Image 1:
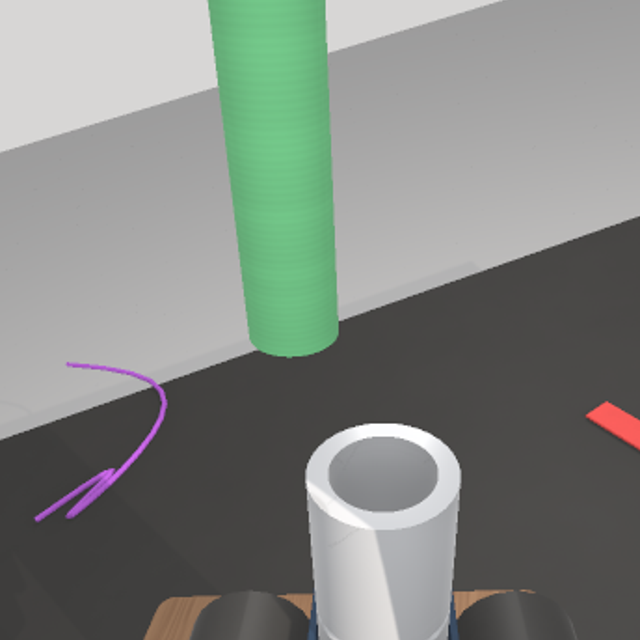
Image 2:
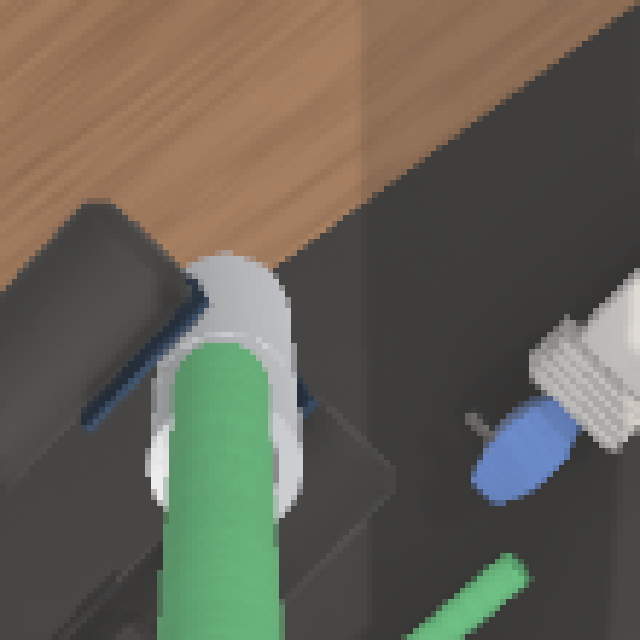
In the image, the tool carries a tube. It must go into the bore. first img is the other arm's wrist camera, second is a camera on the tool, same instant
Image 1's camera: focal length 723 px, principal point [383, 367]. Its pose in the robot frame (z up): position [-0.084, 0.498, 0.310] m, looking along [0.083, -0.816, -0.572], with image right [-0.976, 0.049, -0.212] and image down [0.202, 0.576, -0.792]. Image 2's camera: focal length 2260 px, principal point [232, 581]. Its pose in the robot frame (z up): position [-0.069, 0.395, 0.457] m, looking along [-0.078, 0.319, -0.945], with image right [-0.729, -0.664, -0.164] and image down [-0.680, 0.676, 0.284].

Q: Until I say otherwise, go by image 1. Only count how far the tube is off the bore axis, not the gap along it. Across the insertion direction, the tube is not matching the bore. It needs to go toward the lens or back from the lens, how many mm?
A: Toward the lens, 8.1 mm.
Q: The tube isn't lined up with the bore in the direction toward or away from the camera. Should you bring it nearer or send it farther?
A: Nearer
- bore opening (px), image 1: [383, 471]
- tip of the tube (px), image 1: [294, 332]
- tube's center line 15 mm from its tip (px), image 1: [280, 164]
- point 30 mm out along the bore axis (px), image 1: [383, 122]
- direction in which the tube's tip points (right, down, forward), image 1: [0.00, 0.82, 0.57]
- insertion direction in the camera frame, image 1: [0.00, 0.82, 0.57]
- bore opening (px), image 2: [225, 467]
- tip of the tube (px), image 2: [221, 387]
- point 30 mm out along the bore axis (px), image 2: [225, 614]
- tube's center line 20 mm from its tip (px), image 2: [220, 479]
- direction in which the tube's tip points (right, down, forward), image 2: [0.00, -0.41, 0.91]
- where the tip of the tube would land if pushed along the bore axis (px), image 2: [221, 349]
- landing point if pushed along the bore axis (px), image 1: [301, 418]
